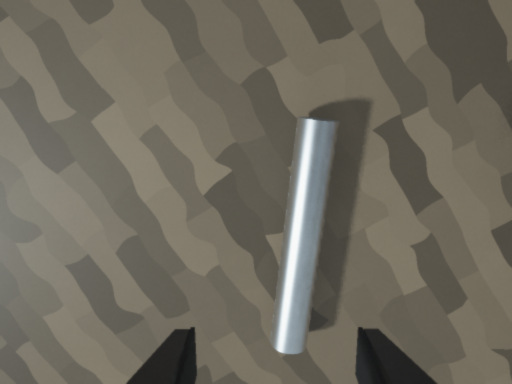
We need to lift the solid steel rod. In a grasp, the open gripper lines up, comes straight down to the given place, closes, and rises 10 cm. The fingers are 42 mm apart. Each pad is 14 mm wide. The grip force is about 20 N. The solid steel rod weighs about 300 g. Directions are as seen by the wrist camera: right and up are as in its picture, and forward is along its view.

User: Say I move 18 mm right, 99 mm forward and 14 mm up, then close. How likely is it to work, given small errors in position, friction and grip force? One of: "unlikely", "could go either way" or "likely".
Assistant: unlikely

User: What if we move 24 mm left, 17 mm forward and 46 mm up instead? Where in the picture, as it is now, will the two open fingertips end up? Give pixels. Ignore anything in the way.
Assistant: [123, 179] and [262, 178]

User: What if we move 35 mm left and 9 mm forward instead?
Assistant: [75, 339] and [223, 339]

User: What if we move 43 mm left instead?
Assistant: [32, 350] and [191, 350]
